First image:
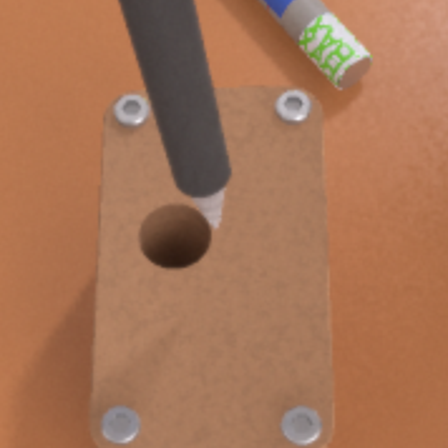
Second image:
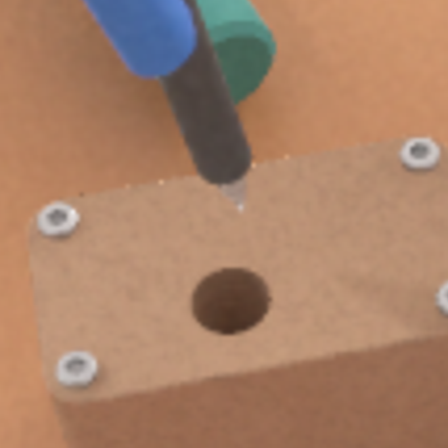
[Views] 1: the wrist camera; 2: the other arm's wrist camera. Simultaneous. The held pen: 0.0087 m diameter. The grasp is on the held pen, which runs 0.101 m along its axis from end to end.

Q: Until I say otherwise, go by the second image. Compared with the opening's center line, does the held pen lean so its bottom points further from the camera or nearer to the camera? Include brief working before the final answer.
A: Bottom at x=242, y=208
30 mm back along its center line: x=202, y=106
If it were straight, that would be at x=219, y=82
The difference has a component of 18.5 px nearer to the camera
At about 5.34 px/mm, that's 18.5 / 5.34 = 3.5 mm
Its top leans asin(3.5 / 30) = 7° that way, so its bottom points further from the camera
Answer: further
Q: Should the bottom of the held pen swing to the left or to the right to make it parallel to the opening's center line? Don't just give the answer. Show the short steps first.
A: Bottom at x=242, y=208
30 mm back along its center line: x=202, y=106
If it were straight, that would be at x=219, y=82
The difference has a component of 21.2 px to the left
At about 7.02 px/mm, that's 21.2 / 7.02 = 3.0 mm
Its top leans asin(3.0 / 30) = 6° that way, so its bottom points to the right
Answer: left
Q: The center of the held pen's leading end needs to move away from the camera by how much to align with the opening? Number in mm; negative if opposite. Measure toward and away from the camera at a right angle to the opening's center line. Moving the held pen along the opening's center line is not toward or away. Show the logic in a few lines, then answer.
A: The second image: bottom at x=242, y=208, opening at x=230, y=300
The first image: bottom at x=216, y=226, opening at x=174, y=236
Let g be the gap along the axis, d the offset away from the second image's camera, and s the offset to the right in the second image
s ≈ 4.5 mm
In the second image it looks 13.6 mm out along the axis: 0.58 g + 0.82 d - 0.01 s = 13.6
In the first image it looks 6.8 mm across the axis (right is positive): 0.99 d - 0.14 s = 6.8
Solving: g = 12.9 mm, d = 7.5 mm
Answer: -7.5
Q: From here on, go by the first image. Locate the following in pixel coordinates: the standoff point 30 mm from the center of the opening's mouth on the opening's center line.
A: x=162, y=148
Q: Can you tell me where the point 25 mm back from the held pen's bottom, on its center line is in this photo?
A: x=191, y=132
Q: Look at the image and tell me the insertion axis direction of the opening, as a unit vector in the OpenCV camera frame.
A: [0.08, 0.34, 0.94]
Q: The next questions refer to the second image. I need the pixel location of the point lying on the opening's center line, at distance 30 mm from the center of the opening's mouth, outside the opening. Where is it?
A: x=207, y=184
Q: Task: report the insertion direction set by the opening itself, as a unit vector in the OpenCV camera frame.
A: [0.06, 0.56, 0.82]
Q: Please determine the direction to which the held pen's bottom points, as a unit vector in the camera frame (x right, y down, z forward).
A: [0.13, 0.44, 0.89]
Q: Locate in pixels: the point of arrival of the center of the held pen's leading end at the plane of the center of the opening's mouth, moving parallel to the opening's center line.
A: x=251, y=257
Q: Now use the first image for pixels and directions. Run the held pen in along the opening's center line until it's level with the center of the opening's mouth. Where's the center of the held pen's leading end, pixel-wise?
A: x=217, y=258
